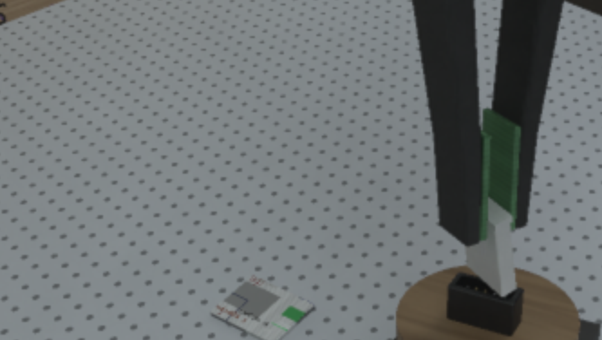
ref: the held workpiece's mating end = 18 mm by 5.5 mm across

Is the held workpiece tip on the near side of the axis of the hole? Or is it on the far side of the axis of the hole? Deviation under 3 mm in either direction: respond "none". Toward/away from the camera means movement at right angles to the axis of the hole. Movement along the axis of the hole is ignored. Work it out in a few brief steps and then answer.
Tip at [491, 277], hole at [485, 287]
Gap along the axis ≈ 2.9 mm
Pushed straight in, it lands at [491, 285]
Its miss has a component of 2.1 px to the far side
Scale that way ≈ 1.9 px/mm
Offset = 2.1 / 1.9 = 1.1 mm
Final answer: none

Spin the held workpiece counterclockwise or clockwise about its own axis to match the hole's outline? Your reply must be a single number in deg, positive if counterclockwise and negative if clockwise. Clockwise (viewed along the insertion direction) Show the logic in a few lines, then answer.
Across its tip, its midline runs from [484, 281] to [498, 273]
Matched to the hole, that would run from [488, 283] to [494, 271]
So it's rolled about 32° clockwise
Final answer: 32

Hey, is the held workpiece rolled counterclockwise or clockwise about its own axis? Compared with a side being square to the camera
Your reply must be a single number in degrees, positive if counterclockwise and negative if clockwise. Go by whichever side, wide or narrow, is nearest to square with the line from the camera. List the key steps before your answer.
Across its tip, its midline runs from [484, 281] to [498, 273]
Square to the camera, that would run from [482, 278] to [500, 276]
So it's rolled about 32° counterclockwise
Final answer: 32

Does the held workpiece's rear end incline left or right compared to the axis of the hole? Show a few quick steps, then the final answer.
Tip at [491, 277]
10 mm back along its center line: [488, 252]
If it were straight, that would be at [493, 249]
The difference has a component of 4.3 px left
At about 3.41 px/mm, that's 4.3 / 3.41 = 1.3 mm
Its rear end leans asin(1.3 / 10) = 7° that way, so its tip points right
Final answer: left

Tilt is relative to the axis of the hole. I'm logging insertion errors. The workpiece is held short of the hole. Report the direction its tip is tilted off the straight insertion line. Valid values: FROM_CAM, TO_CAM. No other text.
FROM_CAM

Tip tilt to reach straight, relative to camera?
9° toward the camera.
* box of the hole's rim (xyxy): [454, 274, 517, 299]
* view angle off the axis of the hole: 55 deg
